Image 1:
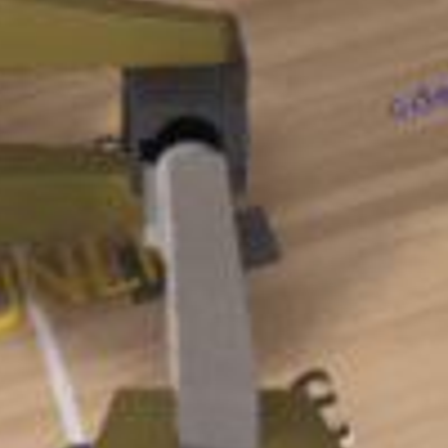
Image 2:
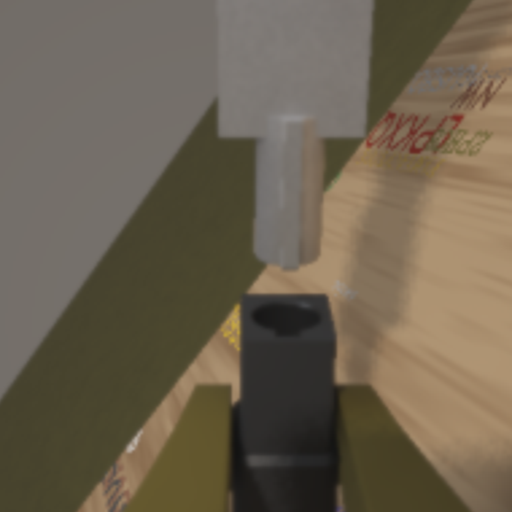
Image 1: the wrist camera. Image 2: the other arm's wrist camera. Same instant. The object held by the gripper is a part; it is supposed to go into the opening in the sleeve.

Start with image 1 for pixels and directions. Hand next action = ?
It's lined up and straight, so slide it straight in.
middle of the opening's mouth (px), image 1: [188, 150]
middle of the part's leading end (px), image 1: [190, 175]
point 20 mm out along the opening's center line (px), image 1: [192, 200]
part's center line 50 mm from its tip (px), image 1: [204, 333]
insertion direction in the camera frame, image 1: [-0.02, -0.44, 0.90]
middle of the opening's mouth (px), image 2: [286, 315]
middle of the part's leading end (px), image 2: [287, 255]
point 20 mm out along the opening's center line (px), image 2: [289, 194]
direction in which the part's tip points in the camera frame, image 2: [0.00, 0.90, 0.43]
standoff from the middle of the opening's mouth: 10 mm
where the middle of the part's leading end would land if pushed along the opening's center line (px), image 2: [286, 315]
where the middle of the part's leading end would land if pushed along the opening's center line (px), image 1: [188, 150]
